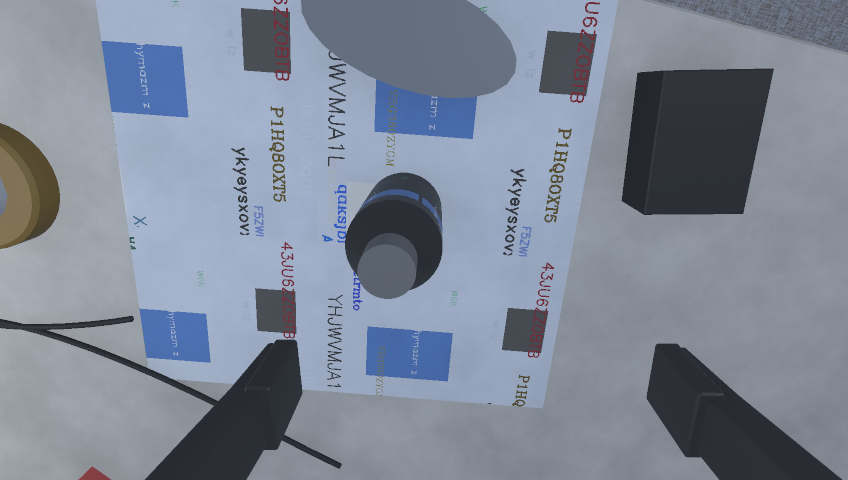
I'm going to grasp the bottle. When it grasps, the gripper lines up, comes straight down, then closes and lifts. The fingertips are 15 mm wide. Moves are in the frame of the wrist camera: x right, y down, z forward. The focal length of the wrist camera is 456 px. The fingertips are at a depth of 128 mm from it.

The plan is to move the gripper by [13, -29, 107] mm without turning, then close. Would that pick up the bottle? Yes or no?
No

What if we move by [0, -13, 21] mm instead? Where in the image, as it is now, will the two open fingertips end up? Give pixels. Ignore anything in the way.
[317, 310] and [617, 313]

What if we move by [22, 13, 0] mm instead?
[376, 413] and [727, 419]
